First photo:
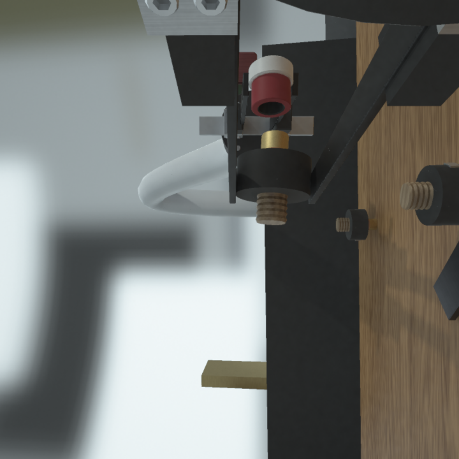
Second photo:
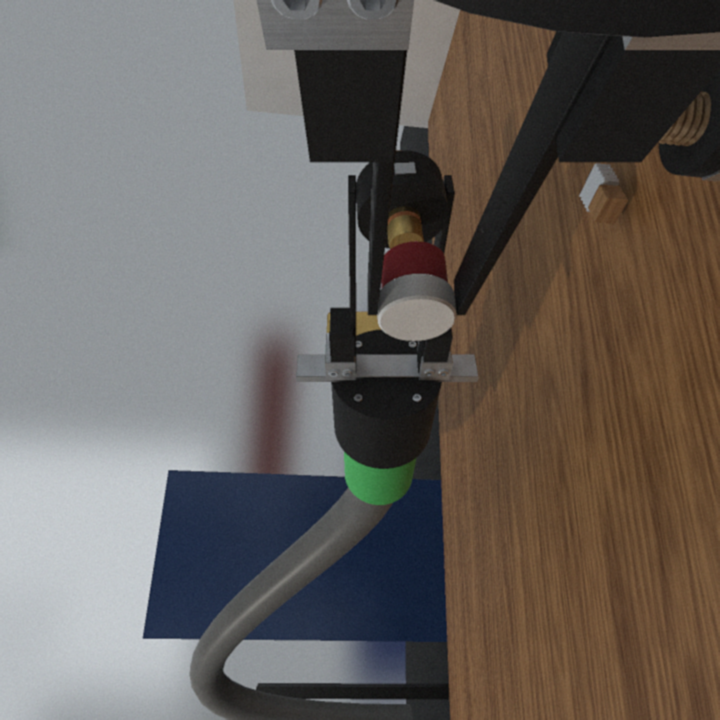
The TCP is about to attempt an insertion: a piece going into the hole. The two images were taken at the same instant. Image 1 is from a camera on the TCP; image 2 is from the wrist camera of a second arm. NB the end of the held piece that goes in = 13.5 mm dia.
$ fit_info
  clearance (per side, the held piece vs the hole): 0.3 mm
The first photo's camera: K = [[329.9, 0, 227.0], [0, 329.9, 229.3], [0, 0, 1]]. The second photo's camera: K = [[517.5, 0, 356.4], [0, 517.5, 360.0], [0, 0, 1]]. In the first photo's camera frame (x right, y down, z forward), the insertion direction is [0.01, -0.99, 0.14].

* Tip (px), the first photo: [275, 135]
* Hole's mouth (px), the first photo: [271, 108]
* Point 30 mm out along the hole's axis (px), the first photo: [271, 160]
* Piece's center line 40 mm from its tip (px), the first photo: [271, 214]
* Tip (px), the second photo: [406, 244]
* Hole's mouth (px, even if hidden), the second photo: [412, 262]
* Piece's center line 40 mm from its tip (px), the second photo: [396, 172]
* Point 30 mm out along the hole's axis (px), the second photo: [408, 200]
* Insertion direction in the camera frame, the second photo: [0.00, 0.87, -0.50]
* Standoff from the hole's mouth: 23 mm
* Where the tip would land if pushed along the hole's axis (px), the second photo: [409, 290]
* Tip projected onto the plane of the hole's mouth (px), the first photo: [274, 93]
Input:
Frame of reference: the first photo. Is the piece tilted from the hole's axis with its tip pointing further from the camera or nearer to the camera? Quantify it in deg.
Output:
Nearer, 1 deg
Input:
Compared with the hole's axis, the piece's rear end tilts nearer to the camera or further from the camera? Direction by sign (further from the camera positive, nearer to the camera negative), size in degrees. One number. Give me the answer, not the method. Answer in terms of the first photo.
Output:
1
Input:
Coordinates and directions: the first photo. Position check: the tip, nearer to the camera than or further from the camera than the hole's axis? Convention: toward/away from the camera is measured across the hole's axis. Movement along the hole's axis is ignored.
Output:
Nearer
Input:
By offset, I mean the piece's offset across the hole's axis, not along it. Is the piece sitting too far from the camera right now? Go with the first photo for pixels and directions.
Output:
No
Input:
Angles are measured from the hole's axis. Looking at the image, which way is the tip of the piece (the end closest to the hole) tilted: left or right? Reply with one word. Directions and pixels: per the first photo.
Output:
right
